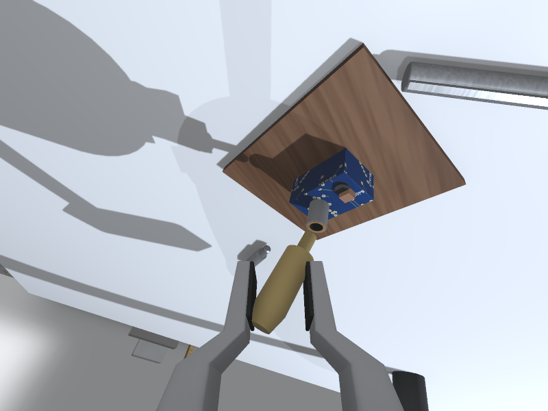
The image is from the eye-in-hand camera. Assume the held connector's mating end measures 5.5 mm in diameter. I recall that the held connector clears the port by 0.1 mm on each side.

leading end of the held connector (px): [311, 234]
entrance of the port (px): [316, 227]
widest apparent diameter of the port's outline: 14 px
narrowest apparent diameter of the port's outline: 8 px
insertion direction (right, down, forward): [0.20, -0.76, 0.62]
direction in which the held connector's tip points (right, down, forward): [0.48, -0.68, 0.55]
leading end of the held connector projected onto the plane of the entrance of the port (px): [312, 227]

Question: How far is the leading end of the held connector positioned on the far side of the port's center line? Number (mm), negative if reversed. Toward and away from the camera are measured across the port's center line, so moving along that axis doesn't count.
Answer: 0.5
